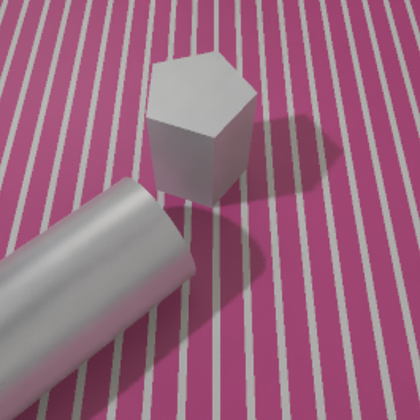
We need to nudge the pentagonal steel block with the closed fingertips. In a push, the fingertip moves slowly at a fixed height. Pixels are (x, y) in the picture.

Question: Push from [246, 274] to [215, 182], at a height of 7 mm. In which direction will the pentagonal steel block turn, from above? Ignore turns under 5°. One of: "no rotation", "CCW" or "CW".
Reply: no rotation
